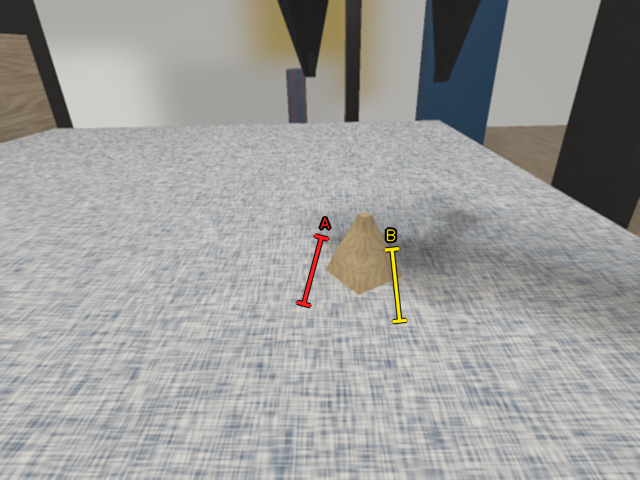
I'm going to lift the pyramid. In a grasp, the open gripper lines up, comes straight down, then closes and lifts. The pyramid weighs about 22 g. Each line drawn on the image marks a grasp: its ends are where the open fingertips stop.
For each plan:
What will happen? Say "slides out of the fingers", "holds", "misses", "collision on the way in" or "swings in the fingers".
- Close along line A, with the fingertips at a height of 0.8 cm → misses
